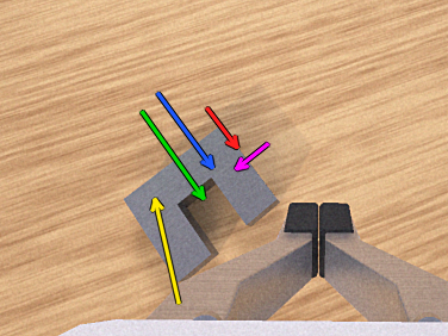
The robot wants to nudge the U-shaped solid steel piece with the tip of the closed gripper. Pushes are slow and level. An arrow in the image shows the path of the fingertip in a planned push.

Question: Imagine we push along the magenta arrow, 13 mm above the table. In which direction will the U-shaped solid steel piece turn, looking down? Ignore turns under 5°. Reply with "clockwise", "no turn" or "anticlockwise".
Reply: no turn
